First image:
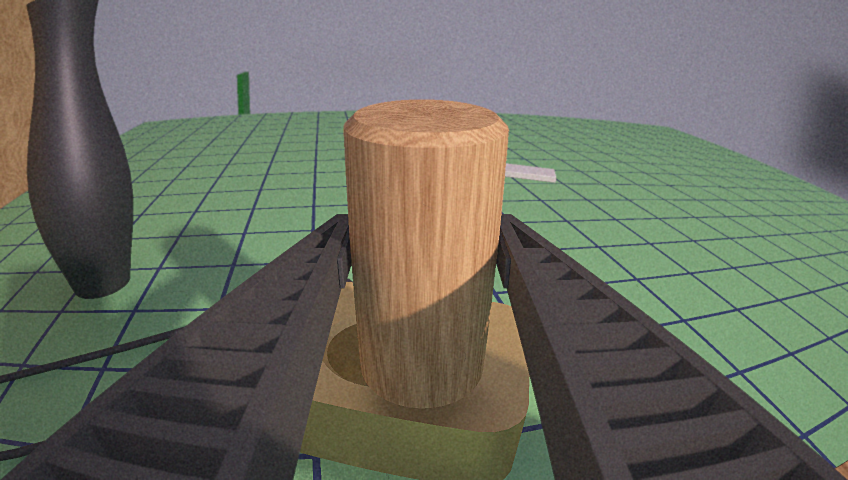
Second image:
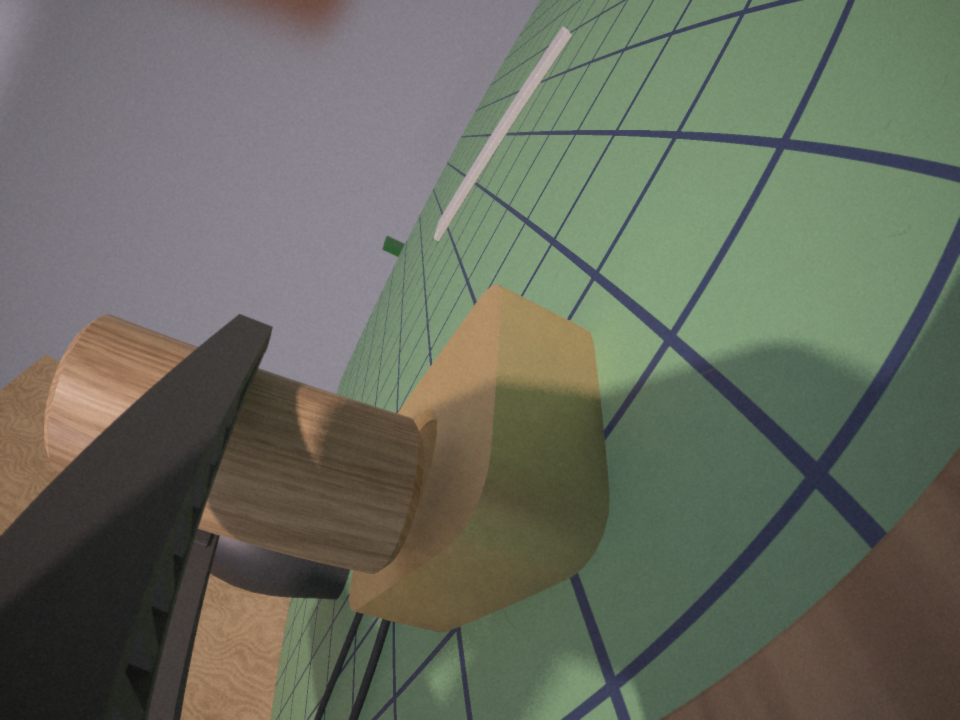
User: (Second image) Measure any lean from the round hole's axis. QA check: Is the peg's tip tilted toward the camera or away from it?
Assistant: The tip is tilted 2° away from the camera.
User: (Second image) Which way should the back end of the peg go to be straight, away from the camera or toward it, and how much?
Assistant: Away from the camera, 2 degrees.
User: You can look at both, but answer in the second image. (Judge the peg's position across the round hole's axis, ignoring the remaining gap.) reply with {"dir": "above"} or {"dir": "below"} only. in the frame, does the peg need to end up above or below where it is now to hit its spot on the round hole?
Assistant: {"dir": "above"}
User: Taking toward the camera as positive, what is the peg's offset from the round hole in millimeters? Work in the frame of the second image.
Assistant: 19 mm
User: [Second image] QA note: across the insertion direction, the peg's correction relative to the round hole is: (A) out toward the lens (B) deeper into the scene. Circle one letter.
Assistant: B
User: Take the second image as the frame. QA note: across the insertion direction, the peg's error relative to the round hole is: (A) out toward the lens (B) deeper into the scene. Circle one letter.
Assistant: A
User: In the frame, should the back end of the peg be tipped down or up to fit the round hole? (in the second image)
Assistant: up
